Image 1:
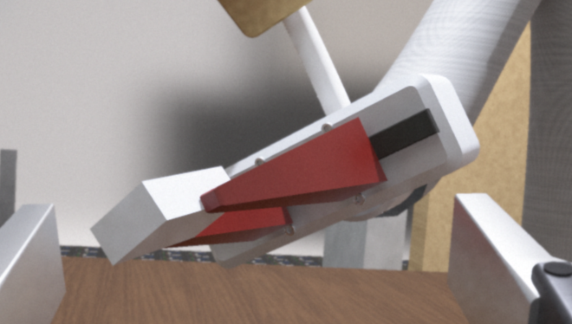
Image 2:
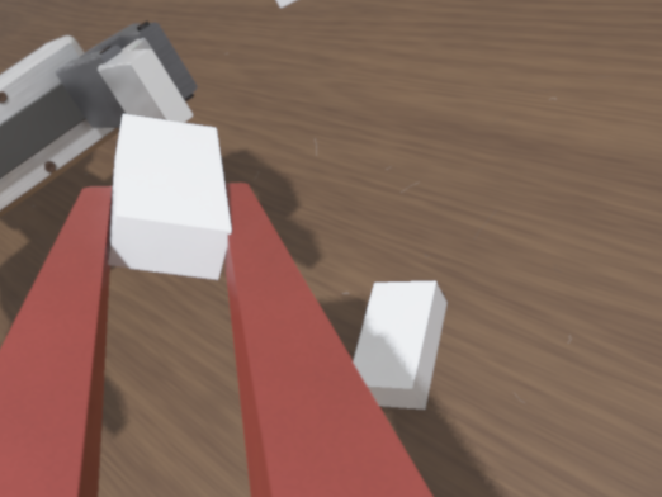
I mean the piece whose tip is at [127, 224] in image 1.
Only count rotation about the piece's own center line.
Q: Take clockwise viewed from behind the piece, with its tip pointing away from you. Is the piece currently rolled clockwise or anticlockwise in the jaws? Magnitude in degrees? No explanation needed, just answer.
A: Clockwise, 12°
